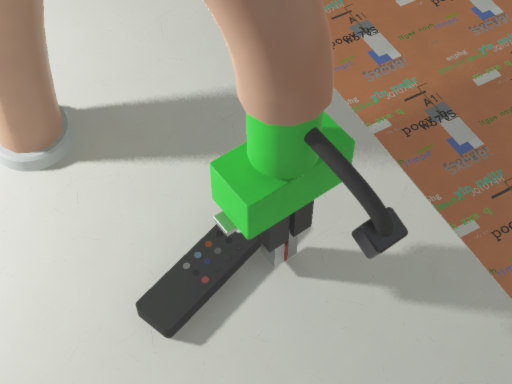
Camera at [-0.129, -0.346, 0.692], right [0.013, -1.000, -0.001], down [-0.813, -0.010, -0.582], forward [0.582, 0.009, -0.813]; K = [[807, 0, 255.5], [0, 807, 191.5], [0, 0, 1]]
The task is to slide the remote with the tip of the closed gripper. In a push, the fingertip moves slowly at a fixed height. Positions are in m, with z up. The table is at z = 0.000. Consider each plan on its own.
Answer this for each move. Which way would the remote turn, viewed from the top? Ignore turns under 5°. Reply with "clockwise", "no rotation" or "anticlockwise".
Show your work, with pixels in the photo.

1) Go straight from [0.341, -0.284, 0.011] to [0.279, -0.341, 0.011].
Center of mass: [210, 263]
Path: [201, 205] to [256, 257]
Looking along the push, its line passes 0.038 m left of the center of mass.
Pushing on the left turns it clockwise.
Answer: clockwise

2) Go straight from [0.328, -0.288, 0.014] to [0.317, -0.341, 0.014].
Center of mass: [210, 263]
Path: [205, 213] to [257, 223]
Looking along the push, its line passes 0.053 m left of the center of mass.
Pushing on the left turns it clockwise.
Answer: clockwise

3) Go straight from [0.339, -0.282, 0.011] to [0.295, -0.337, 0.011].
Center of mass: [210, 263]
Path: [200, 206] to [253, 243]
Looking along the push, its line passes 0.044 m left of the center of mass.
Pushing on the left turns it clockwise.
Answer: clockwise

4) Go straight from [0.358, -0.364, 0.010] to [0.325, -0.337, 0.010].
Center of mass: [210, 263]
Path: [280, 192] to [253, 219]
The line of the push goes through the center of mass.
That leaves almost no lever to turn it.
Answer: no rotation

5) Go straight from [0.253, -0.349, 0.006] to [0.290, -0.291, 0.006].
Center of mass: [210, 263]
Path: [264, 283] to [206, 250]
Looking along the push, its line passes 0.012 m right of the center of mass.
Pushing on the right turns it counterclockwise.
Answer: anticlockwise
